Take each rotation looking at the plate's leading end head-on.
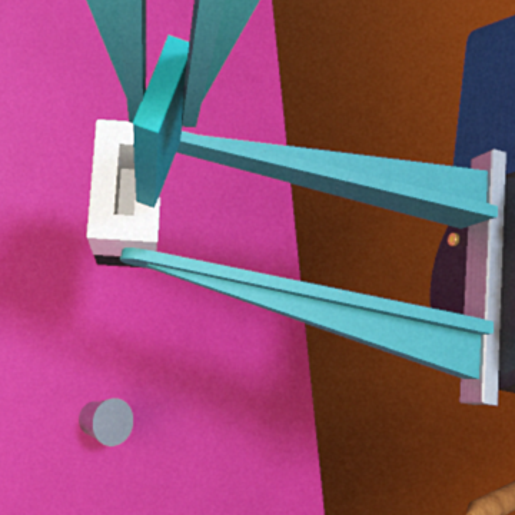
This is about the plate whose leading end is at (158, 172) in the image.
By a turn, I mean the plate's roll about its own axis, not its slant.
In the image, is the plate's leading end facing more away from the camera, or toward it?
Away

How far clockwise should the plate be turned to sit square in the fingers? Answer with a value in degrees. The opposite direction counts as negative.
17
